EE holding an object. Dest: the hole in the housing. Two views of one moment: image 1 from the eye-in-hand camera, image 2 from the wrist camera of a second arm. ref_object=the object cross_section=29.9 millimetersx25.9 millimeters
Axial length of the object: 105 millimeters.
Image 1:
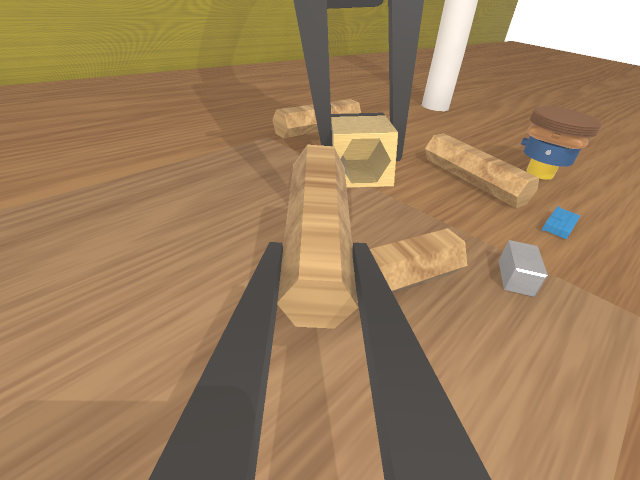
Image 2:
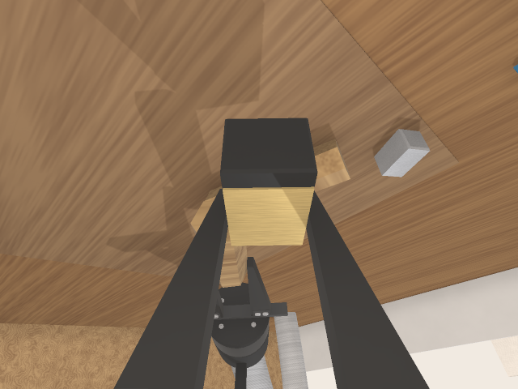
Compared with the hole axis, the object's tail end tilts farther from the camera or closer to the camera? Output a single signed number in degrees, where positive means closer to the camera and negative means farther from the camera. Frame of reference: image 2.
-10
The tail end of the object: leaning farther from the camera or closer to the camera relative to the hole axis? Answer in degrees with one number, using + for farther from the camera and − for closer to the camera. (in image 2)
+10
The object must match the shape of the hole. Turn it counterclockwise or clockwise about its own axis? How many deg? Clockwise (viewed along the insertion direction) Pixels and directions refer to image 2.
6° counterclockwise
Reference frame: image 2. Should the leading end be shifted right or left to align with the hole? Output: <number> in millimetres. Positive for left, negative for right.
-26.5
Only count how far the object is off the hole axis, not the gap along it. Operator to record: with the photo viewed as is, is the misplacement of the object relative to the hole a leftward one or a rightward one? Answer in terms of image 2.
Leftward
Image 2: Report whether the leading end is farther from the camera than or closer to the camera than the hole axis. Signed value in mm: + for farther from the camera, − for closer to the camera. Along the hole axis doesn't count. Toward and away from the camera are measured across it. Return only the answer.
+4.0
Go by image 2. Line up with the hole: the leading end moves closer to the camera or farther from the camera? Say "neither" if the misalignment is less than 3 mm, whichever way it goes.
closer
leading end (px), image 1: (319, 166)
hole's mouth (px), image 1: (364, 161)
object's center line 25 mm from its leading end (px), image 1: (318, 189)
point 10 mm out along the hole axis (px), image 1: (366, 167)
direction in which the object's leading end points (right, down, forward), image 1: [0.00, -0.64, 0.77]
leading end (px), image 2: (217, 220)
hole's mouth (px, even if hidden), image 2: (266, 219)
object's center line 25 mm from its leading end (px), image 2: (221, 237)
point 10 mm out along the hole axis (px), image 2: (265, 229)
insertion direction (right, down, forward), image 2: [-0.01, -0.63, -0.78]
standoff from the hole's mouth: 2.3 mm
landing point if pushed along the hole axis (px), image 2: (217, 218)
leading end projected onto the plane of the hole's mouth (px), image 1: (319, 164)
